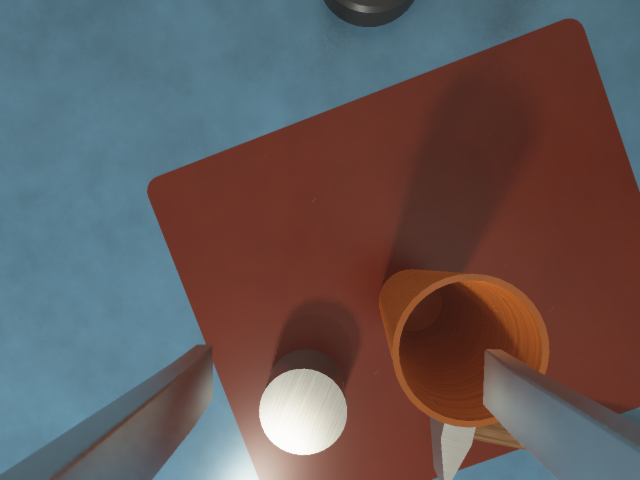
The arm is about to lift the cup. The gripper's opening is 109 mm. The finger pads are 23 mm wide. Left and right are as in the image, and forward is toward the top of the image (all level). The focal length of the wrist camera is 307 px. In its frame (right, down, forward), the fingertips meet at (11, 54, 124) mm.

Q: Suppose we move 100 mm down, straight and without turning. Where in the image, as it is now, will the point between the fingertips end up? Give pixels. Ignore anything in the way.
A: (337, 309)

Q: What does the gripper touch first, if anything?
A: Nothing

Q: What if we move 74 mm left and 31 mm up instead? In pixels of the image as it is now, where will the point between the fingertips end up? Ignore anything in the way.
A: (113, 421)

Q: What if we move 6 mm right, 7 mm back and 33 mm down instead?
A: (354, 358)

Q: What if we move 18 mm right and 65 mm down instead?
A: (369, 324)

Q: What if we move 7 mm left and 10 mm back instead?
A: (331, 399)

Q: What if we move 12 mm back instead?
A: (347, 405)

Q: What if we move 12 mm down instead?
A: (345, 362)

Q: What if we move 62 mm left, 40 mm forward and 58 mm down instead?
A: (234, 260)

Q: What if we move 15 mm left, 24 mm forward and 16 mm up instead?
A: (309, 328)
